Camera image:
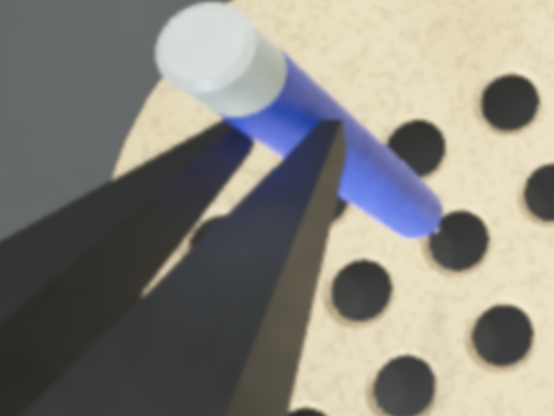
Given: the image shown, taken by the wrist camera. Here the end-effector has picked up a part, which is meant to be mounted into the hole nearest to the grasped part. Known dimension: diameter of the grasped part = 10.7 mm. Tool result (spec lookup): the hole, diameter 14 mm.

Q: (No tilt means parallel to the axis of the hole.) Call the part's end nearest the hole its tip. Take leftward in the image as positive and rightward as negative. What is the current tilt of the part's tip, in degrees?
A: 2°

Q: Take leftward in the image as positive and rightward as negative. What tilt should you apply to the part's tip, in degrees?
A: -2°

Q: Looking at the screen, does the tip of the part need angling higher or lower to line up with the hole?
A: Higher

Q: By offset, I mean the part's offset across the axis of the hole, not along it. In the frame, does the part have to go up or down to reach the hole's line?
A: It has to go down in the frame.

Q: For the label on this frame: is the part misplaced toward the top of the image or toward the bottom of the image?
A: Top

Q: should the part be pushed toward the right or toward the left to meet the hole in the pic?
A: toward the right

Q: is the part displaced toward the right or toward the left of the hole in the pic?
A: toward the left

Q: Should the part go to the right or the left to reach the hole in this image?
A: The right
